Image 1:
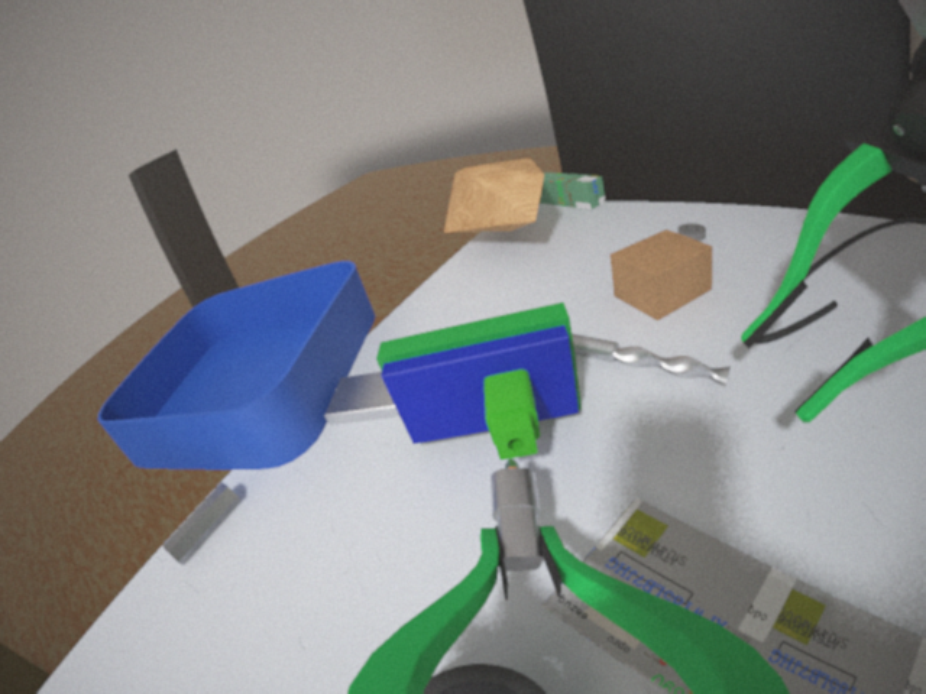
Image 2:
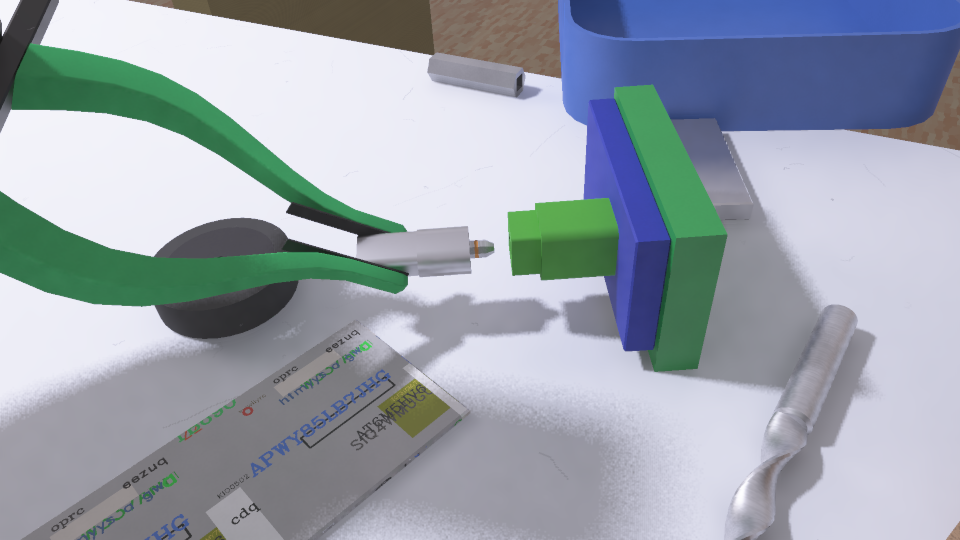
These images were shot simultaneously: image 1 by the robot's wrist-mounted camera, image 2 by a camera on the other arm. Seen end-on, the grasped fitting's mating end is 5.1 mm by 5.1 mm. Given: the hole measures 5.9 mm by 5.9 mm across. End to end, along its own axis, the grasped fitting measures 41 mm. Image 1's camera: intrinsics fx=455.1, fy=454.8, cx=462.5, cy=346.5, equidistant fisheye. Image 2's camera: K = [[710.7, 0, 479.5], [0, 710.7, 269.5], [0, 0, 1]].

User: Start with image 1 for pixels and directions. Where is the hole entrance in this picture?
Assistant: x=515, y=444
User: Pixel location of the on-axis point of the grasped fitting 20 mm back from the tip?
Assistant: x=515, y=507
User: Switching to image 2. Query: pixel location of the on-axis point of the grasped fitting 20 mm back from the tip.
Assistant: x=428, y=252
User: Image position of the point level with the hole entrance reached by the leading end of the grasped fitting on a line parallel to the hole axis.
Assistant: x=509, y=246
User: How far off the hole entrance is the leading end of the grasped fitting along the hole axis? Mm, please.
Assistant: 4.7 mm
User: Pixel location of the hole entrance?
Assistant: x=509, y=243
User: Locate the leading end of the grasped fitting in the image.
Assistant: x=494, y=247
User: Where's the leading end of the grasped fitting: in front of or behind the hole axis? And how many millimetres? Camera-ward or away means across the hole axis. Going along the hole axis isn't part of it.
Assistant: 4.1 mm behind
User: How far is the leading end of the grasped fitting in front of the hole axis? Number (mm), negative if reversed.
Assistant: -4.1
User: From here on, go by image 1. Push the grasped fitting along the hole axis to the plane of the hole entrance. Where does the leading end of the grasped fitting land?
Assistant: x=510, y=451
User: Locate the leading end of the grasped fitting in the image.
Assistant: x=511, y=461
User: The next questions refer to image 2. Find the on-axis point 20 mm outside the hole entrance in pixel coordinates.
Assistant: x=442, y=248
